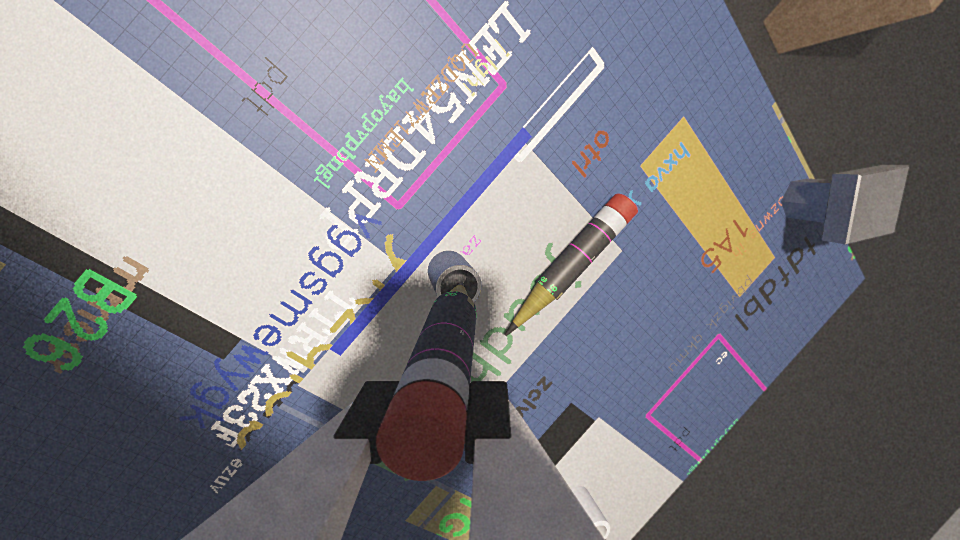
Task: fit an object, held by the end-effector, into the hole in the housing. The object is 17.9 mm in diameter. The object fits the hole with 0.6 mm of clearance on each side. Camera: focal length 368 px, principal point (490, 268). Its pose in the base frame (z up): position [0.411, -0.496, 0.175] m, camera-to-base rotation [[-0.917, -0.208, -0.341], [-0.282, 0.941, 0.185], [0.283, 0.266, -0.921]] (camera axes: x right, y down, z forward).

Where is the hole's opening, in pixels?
(459, 287)
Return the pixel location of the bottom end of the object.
(461, 284)
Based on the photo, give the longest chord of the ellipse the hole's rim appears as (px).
38 px
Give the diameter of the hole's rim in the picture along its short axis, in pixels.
35 px
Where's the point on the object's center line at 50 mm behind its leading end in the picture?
(450, 325)
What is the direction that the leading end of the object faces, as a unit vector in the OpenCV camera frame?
[0.00, -0.26, 0.97]
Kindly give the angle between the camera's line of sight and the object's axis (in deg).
17.9 deg
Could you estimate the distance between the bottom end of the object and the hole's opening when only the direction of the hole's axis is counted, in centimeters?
0.3 cm
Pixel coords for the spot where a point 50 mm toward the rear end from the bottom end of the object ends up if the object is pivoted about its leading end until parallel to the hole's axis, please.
(489, 326)
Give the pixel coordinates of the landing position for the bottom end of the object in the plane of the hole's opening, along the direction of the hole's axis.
(460, 282)
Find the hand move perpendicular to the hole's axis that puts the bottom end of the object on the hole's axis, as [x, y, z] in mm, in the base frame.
[-0.4, 2.9, 0.0]
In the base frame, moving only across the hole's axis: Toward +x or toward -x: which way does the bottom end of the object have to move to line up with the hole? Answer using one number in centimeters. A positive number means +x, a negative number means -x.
0.0
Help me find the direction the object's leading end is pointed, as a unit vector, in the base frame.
[-0.28, -0.06, -0.96]
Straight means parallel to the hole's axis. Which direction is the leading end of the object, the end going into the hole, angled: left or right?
right
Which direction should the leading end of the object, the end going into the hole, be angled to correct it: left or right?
left
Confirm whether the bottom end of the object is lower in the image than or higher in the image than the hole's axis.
higher
